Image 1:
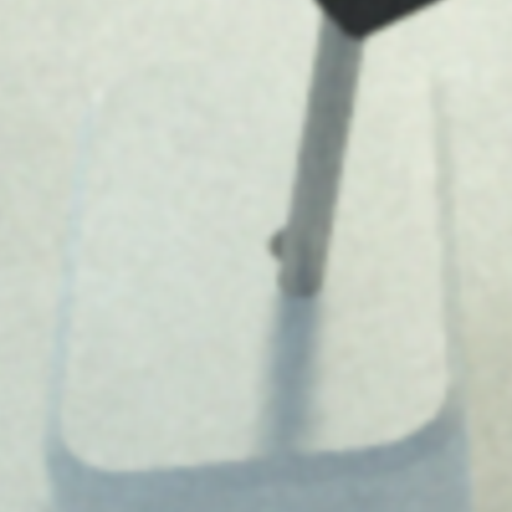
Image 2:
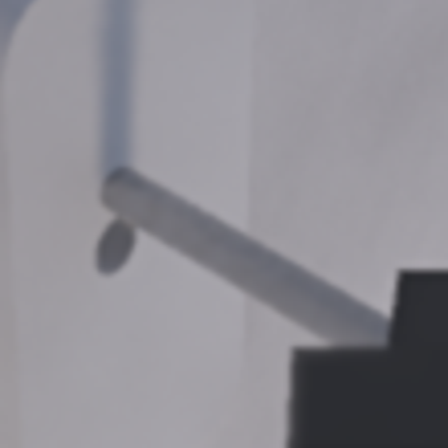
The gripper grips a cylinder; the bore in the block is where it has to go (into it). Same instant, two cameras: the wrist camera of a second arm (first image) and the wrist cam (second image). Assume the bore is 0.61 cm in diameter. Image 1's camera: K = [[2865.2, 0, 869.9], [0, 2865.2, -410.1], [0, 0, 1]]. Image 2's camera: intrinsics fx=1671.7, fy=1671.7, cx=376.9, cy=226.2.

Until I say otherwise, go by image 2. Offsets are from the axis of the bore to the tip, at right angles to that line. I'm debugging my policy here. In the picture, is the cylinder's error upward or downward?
Upward
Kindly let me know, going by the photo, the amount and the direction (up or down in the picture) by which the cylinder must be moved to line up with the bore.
Down, 5.0 mm
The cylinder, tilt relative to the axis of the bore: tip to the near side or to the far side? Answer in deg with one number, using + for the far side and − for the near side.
+9.6
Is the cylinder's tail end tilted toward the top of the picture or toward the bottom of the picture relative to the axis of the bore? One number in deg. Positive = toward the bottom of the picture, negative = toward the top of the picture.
+6.3
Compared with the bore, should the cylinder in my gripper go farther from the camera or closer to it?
It should go farther from the camera.
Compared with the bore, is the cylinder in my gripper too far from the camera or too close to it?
It's too close to the camera.
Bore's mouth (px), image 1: (298, 242)
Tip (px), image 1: (299, 282)
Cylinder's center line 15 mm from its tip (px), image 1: (320, 159)
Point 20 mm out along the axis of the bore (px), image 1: (284, 78)
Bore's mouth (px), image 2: (116, 245)
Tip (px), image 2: (119, 188)
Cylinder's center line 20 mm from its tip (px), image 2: (268, 277)
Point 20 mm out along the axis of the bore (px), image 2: (291, 321)
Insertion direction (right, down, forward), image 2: [-0.84, -0.33, 0.43]
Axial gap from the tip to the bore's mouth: 0.6 mm
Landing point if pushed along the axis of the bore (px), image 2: (114, 186)
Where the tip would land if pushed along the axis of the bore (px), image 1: (300, 286)
